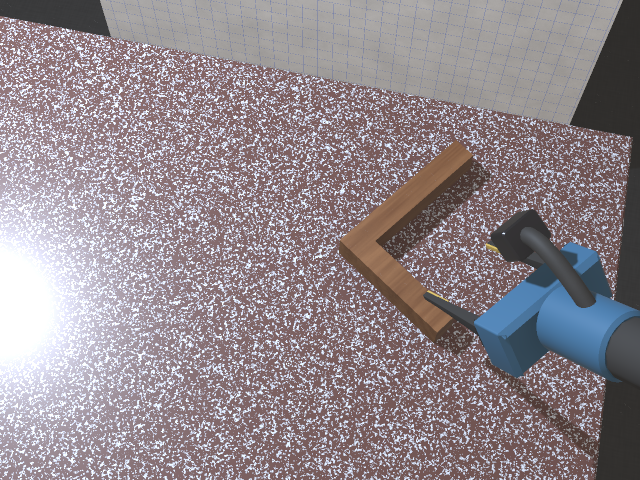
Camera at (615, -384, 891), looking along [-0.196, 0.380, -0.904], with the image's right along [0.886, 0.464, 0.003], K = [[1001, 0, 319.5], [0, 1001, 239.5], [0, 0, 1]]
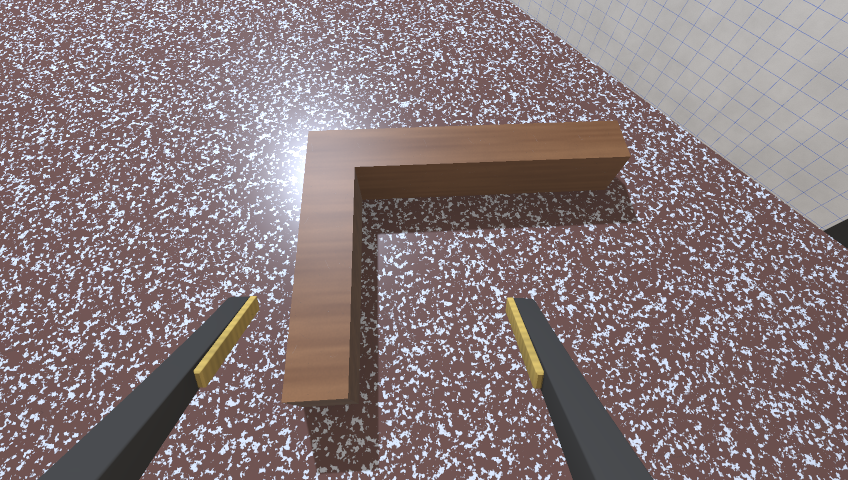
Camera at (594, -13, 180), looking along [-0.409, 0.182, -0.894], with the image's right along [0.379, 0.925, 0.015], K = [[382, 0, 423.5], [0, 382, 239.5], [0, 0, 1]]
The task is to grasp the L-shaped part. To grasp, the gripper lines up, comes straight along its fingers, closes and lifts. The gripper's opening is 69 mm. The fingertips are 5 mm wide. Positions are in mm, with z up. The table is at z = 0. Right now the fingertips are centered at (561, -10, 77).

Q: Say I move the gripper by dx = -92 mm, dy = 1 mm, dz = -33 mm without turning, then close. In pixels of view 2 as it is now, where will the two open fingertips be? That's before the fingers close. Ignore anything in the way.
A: (246, 141) and (398, 143)

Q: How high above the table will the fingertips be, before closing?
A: 44 mm

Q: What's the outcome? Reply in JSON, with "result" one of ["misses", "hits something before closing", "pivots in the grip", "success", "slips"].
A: {"result": "misses"}

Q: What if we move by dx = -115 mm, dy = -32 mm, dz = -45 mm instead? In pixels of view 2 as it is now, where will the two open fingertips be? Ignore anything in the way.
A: (179, 143) and (321, 145)

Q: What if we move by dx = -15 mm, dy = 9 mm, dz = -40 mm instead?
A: (311, 290) and (487, 291)

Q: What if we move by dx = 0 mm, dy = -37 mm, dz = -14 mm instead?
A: (148, 362) and (384, 363)
